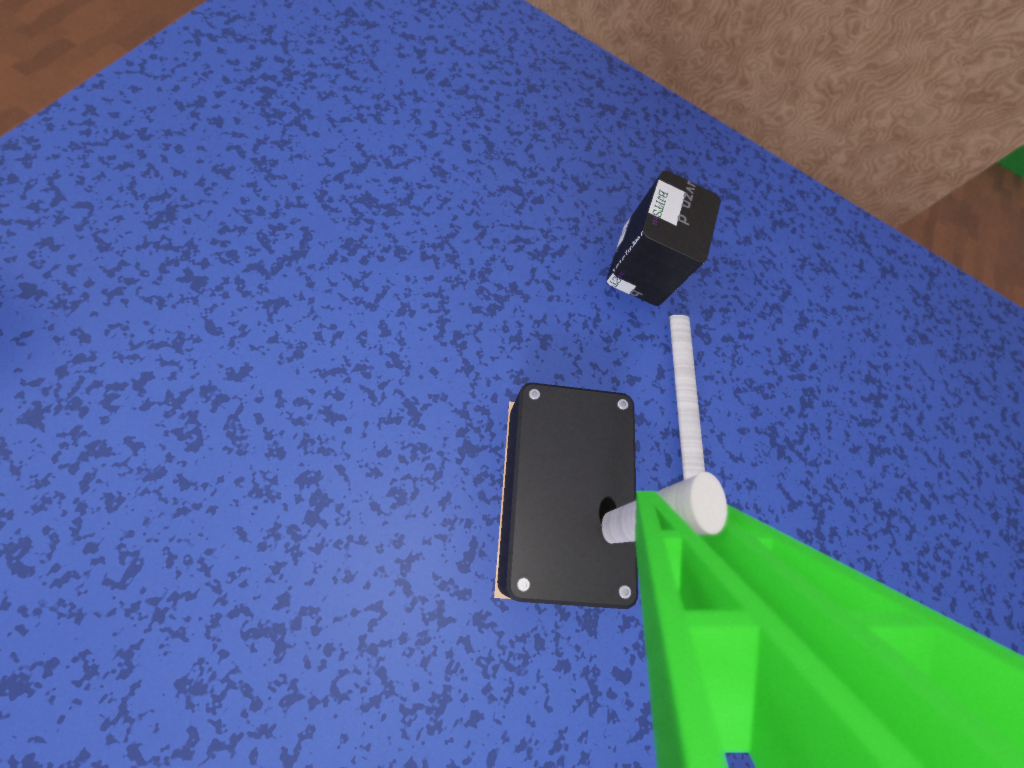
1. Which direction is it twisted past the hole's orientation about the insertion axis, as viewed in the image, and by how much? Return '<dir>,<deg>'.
counterclockwise,4.2

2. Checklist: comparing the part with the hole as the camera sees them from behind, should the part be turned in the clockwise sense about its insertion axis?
Yes

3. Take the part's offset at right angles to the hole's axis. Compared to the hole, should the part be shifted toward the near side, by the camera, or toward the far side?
Toward the far side, 2 mm.

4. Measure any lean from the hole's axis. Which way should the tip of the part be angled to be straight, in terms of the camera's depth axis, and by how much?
Toward the camera, 8.0°

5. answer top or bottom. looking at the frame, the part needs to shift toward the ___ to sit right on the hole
top

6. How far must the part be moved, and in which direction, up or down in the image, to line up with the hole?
5 mm up

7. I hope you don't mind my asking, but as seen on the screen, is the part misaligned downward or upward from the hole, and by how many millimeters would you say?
Downward, 5 mm
